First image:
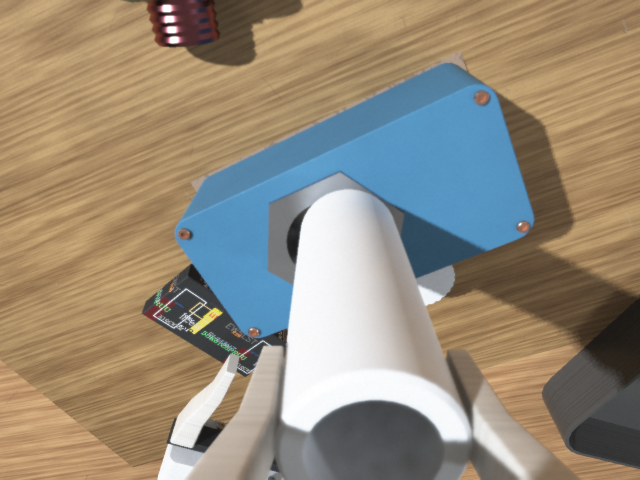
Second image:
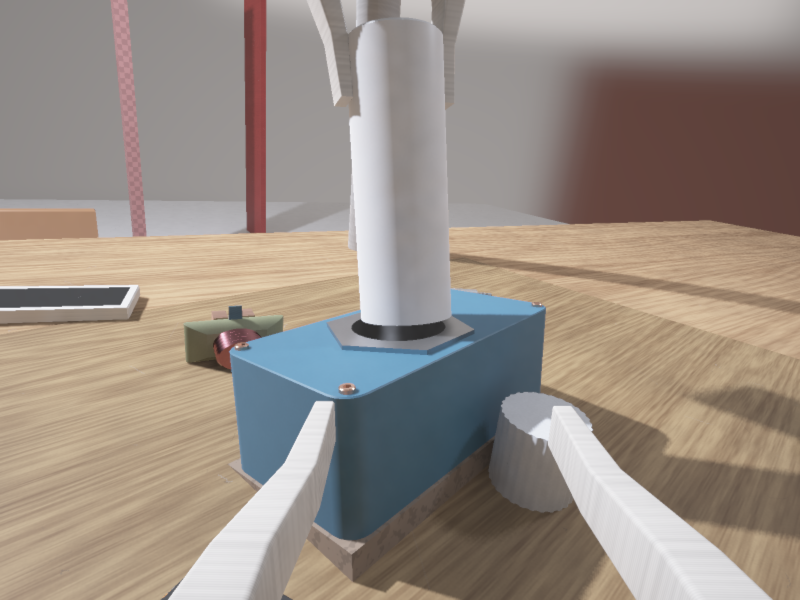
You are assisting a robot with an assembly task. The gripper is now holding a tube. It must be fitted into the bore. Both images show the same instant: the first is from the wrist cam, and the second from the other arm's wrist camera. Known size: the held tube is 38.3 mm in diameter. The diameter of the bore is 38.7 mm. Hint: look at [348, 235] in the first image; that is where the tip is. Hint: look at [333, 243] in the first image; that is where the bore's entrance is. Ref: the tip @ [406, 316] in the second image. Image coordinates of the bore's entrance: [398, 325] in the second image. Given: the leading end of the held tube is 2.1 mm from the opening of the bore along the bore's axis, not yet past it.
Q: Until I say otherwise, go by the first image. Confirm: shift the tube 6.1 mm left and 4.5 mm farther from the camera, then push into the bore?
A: No. Tilt the tube's tail end 6 deg farther from the camera, pivoting on its tip. Then make that move, and push it straight in.
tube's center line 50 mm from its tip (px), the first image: [355, 297]
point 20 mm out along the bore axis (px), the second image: [397, 278]
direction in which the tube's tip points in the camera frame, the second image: [0.05, 0.99, 0.15]
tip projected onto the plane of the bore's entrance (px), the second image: [406, 320]
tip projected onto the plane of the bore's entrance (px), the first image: [347, 232]
